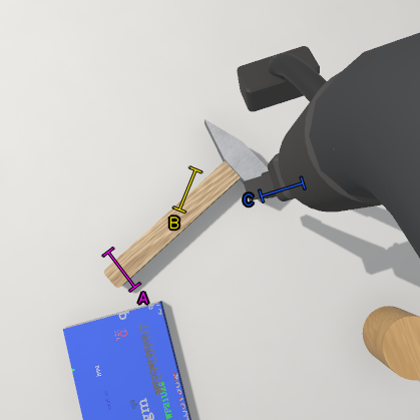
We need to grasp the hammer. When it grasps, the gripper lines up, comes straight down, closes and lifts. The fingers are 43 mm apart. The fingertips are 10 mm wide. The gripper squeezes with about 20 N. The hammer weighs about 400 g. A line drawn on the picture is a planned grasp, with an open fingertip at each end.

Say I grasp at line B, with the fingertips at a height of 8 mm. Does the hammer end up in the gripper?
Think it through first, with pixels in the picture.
Open fingertips: [179, 209] and [195, 169]
Way in: a finger hits the hammer at [182, 211].
Answer: No
